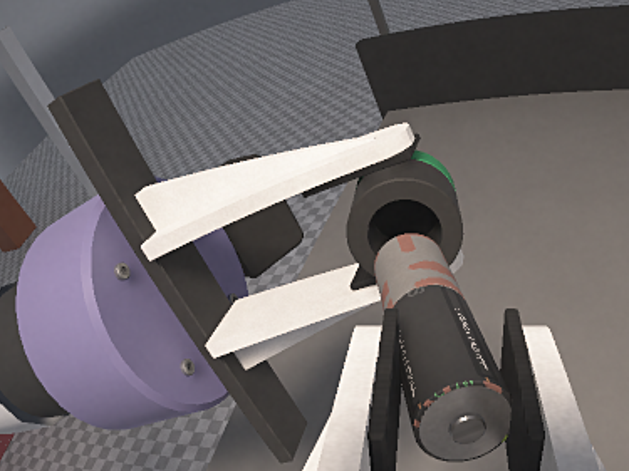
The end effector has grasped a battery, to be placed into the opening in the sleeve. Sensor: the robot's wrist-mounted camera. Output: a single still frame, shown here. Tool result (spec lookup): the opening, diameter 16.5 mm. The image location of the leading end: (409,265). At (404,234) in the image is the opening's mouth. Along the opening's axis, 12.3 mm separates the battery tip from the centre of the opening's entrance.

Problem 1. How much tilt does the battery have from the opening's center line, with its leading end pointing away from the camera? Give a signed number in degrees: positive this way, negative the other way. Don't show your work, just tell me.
0
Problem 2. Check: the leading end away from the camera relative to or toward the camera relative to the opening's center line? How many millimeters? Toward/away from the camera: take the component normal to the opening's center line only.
Away, 1.7 mm
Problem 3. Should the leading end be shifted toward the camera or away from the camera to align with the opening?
Toward
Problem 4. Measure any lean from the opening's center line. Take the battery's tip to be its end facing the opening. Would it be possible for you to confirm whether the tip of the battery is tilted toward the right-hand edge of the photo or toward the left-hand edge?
It is tilted toward the left-hand edge.
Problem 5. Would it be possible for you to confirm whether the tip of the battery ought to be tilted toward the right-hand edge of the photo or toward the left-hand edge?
It ought to be tilted toward the right-hand edge.
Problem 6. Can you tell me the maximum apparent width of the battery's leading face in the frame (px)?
70 px
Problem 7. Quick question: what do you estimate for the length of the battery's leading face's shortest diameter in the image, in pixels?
62 px
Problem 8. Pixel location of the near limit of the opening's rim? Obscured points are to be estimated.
(405,199)
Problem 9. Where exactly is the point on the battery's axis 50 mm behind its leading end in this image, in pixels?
(466,425)
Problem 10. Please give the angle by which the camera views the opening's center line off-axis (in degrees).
23 degrees
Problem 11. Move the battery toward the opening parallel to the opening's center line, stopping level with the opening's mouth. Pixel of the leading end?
(409,241)
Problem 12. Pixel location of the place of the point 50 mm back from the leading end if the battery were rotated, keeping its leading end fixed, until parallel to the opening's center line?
(409,430)
